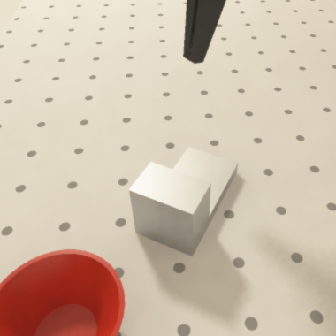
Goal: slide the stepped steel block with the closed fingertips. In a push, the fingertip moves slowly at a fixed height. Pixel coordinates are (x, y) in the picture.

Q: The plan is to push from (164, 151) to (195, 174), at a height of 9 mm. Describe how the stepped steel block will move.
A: It slides, and turns clockwise by about 25° (seen from above).
